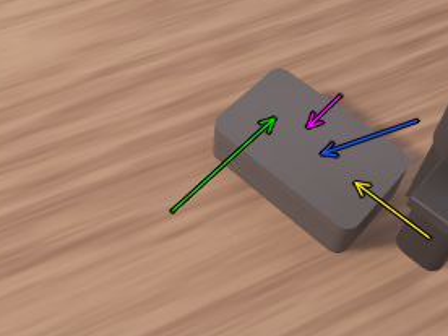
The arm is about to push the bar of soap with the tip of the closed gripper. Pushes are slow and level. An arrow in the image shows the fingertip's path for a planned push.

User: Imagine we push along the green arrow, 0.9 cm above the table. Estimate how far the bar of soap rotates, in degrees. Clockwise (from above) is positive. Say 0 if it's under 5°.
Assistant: 45
